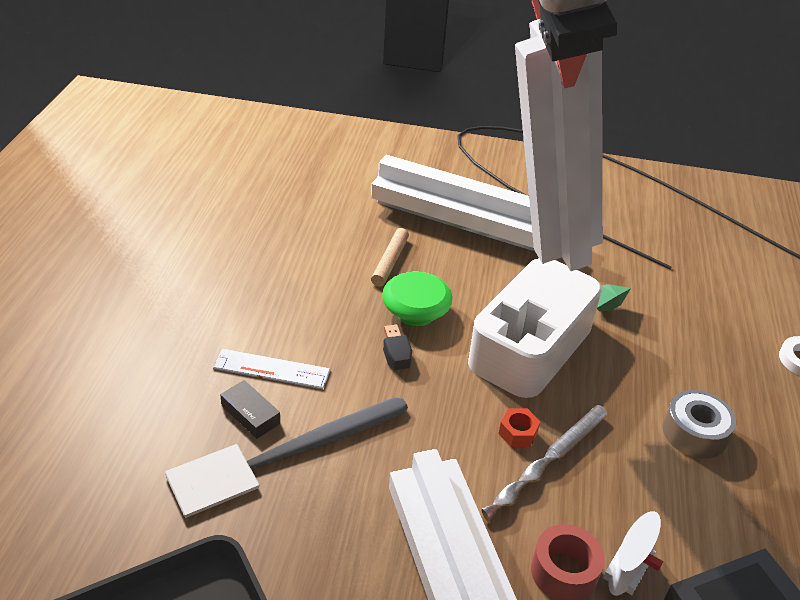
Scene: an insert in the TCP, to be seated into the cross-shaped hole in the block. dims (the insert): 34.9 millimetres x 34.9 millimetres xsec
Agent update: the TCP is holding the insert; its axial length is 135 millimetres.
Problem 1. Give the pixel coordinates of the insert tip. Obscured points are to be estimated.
(568, 247)

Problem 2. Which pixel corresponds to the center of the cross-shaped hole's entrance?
(523, 320)

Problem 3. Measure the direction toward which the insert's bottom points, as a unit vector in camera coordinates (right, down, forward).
[0.18, 0.63, 0.76]

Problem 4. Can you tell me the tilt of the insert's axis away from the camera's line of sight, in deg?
42 degrees

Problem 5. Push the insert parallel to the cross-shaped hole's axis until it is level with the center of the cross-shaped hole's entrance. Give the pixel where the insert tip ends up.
(551, 317)

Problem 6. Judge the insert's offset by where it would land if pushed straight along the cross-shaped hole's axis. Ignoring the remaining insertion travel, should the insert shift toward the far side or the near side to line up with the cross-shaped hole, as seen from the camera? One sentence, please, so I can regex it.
It should shift toward the near side.

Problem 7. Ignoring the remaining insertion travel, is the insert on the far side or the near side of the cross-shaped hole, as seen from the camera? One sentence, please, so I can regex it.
It is on the far side.

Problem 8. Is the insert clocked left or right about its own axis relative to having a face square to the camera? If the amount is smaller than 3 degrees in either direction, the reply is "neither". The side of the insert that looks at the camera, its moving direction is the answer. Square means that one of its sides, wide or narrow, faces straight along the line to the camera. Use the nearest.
right

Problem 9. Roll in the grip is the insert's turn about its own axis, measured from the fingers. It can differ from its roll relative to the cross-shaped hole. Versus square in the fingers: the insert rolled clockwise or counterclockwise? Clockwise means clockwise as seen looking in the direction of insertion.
counterclockwise

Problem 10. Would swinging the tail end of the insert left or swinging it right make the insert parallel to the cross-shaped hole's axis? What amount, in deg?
right, 11 degrees

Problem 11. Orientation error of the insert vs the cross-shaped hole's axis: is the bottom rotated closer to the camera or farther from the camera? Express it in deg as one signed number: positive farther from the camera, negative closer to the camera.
+12

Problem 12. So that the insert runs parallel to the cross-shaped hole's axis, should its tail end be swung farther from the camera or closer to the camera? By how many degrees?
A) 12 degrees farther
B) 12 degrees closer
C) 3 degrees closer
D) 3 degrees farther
A

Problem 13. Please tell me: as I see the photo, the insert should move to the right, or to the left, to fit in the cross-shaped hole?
To the left
